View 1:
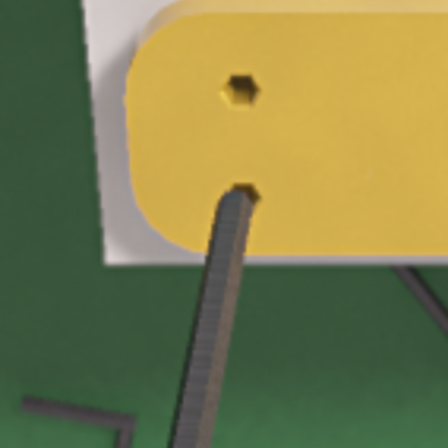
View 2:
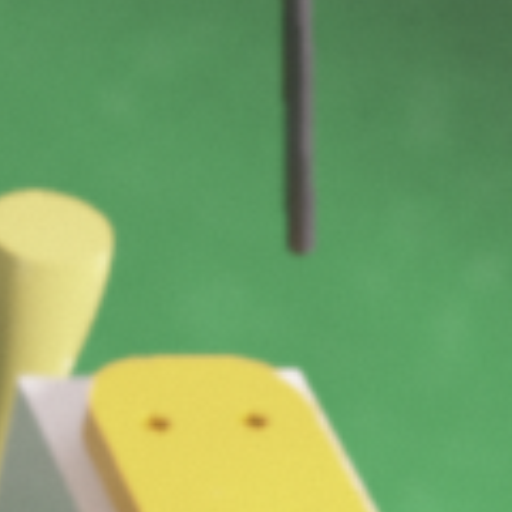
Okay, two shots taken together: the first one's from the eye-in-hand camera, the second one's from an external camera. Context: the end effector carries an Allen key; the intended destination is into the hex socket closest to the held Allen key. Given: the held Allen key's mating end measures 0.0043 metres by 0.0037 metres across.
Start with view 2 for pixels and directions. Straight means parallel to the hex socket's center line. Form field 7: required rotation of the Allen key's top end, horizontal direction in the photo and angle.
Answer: Right, 13°

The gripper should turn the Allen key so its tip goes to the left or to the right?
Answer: So the tip goes to the left.

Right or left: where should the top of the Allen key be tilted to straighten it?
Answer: right
